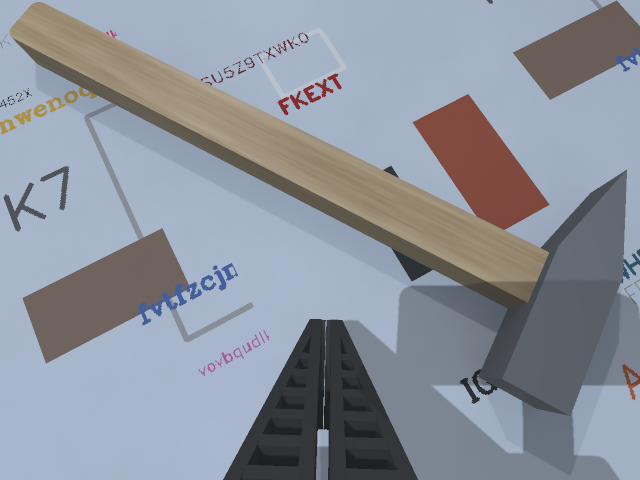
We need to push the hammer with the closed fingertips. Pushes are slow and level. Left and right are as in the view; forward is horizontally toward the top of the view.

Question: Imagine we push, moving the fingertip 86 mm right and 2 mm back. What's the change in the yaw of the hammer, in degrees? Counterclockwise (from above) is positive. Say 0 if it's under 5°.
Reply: 38
